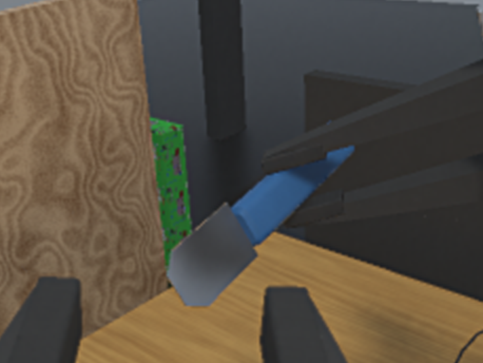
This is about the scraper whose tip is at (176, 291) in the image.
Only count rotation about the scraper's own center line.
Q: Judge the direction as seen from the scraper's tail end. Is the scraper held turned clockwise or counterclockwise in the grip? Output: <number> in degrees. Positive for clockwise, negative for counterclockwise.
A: 12.1

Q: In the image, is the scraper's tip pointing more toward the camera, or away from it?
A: toward

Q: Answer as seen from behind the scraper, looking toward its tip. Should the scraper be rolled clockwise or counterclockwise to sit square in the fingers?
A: counterclockwise
